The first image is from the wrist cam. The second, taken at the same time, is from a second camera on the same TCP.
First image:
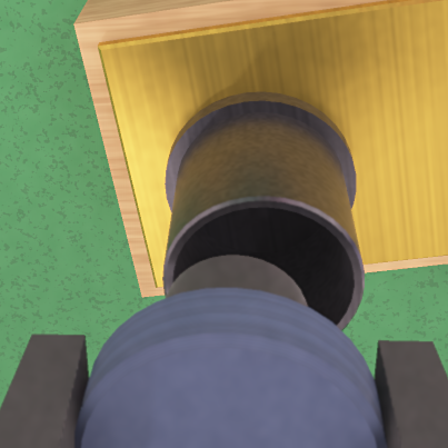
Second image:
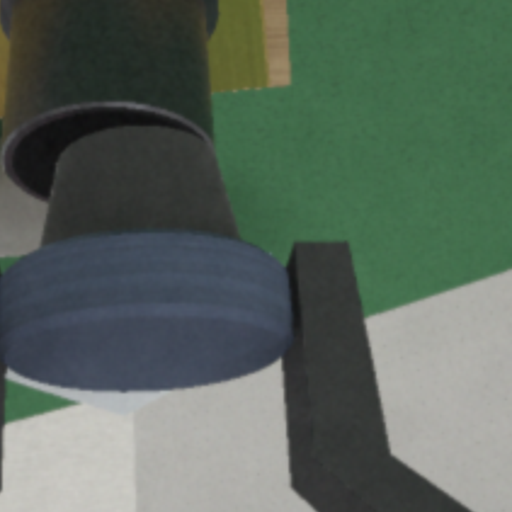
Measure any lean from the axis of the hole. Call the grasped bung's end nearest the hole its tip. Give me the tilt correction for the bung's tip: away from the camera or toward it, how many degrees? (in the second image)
Away from the camera, 2°
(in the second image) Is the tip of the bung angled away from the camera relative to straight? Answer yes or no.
no
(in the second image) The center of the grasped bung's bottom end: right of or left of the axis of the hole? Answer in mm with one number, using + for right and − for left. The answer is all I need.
+4
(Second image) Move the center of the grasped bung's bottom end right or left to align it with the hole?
Left
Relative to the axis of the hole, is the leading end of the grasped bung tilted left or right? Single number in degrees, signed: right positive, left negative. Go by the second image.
-1
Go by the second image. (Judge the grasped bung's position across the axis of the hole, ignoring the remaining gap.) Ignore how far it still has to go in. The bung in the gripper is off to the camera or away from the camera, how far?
To the camera, 4 mm.
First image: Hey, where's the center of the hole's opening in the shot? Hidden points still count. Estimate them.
(263, 284)
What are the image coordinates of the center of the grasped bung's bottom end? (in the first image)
(235, 316)
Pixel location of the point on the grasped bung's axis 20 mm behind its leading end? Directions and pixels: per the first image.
(230, 434)
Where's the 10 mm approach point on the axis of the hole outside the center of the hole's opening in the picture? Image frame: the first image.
(264, 336)
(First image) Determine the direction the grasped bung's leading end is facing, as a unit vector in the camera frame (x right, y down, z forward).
[0.06, -0.34, 0.94]
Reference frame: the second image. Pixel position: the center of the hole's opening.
(108, 165)
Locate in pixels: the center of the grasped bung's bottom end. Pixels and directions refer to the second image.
(137, 166)
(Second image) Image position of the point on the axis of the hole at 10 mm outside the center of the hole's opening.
(108, 235)
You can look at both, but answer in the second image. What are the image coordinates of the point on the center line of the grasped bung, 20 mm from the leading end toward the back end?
(143, 320)
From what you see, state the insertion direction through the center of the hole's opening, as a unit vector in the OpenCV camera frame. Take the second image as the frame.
[-0.04, -0.89, 0.45]
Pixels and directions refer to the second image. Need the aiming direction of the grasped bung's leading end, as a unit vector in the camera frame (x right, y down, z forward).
[-0.06, -0.91, 0.42]
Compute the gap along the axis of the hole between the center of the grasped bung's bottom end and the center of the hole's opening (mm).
2 mm
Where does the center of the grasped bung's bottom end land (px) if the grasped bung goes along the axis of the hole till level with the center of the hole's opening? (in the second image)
(136, 149)
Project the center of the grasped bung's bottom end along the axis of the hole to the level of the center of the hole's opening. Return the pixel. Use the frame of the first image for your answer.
(235, 305)
